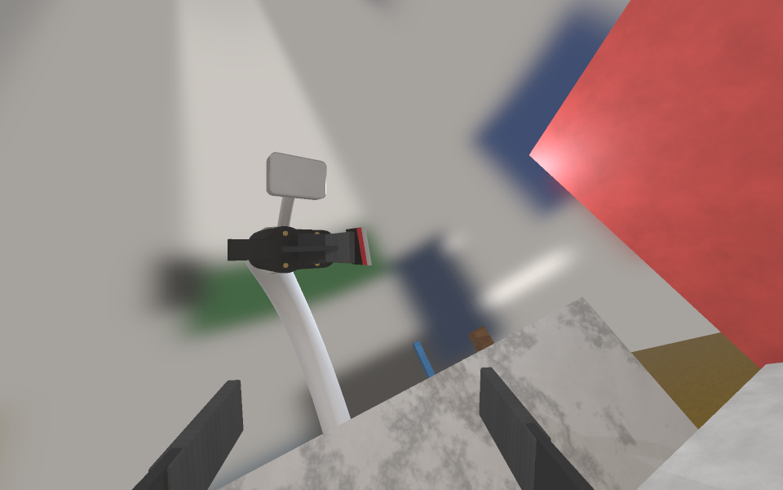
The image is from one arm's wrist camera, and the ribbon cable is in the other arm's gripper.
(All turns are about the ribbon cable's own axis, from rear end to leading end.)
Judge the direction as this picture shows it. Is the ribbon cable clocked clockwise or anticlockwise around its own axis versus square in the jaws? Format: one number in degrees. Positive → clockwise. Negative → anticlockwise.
-10.4
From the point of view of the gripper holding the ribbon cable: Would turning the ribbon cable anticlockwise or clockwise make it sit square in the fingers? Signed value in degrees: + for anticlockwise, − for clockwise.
+10.4
